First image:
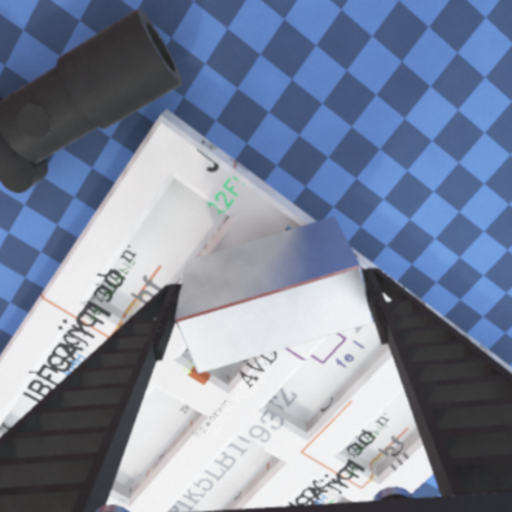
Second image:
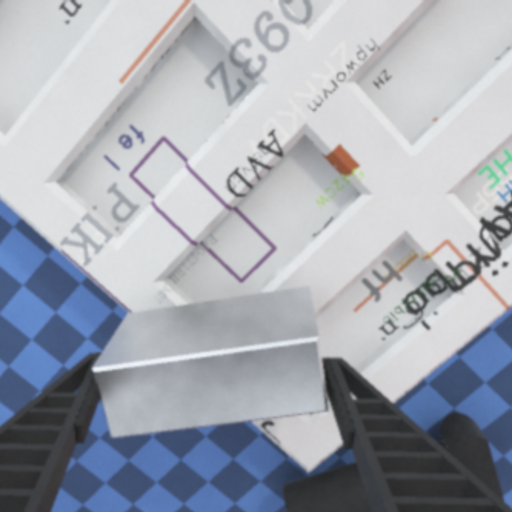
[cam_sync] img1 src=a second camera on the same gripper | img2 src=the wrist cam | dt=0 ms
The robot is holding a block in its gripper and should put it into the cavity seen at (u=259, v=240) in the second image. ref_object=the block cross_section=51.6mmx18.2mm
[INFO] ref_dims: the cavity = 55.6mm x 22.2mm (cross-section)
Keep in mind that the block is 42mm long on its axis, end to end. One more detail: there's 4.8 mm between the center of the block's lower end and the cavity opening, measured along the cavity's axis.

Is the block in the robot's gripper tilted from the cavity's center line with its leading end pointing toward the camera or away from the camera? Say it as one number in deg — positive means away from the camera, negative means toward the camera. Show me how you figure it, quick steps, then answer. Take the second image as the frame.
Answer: Leading end at [222, 329]
30 mm back along its center line: [214, 370]
If it were straight, that would be at [218, 372]
The difference has a component of 1.6 px toward the camera
At about 3.77 px/mm, that's 1.6 / 3.77 = 0.4 mm
Its tail end leans asin(0.4 / 30) = 1° that way, so its leading end points away from the camera
=> 1
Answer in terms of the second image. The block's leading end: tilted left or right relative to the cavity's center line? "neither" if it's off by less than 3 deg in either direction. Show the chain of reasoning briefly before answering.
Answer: Leading end at [222, 329]
30 mm back along its center line: [214, 370]
If it were straight, that would be at [218, 372]
The difference has a component of 4.6 px left
At about 4.11 px/mm, that's 4.6 / 4.11 = 1.1 mm
Its tail end leans asin(1.1 / 30) = 2° that way, so its leading end points right
=> neither
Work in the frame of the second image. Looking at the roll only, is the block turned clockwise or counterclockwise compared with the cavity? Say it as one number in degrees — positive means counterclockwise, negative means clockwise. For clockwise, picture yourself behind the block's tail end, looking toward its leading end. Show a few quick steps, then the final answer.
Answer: Across its leading end, its midline runs from [137, 341] to [311, 316]
Matched to the cavity, that would run from [163, 385] to [287, 268]
So it's rolled about 36° clockwise
=> -36
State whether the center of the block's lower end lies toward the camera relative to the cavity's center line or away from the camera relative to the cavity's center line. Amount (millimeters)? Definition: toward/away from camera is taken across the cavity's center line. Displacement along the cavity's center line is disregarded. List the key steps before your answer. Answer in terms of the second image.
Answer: The second image: leading end at [222, 329], cavity at [259, 240]
The first image: leading end at [267, 262], cavity at [247, 321]
Let g be the gap along the axis, d the offset away from the second image's camera, and s the offset to the right in the second image
s ≈ -9.4 mm
In the second image it looks 23.9 mm out along the axis: 0.22 g + 0.97 d + 0.11 s = 23.9
In the first image it looks -20.3 mm out along the axis: 0.47 g - 0.87 d + 0.12 s = -20.3
Solving: g = 4.8 mm, d = 24.6 mm
=> 24.6 mm away
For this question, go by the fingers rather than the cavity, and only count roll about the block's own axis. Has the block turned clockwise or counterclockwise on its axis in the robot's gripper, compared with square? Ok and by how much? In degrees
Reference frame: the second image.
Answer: 11 deg counterclockwise
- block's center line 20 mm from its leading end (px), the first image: [270, 287]
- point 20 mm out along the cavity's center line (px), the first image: [247, 350]
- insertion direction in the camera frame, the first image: [-0.03, -0.42, 0.91]
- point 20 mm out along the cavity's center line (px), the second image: [260, 258]
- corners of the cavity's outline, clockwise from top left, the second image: [305, 134], [362, 195], [218, 334], [162, 282]
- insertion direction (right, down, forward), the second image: [0.04, -0.40, 0.92]
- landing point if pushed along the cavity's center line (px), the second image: [223, 323]
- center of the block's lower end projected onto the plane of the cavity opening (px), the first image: [266, 256]
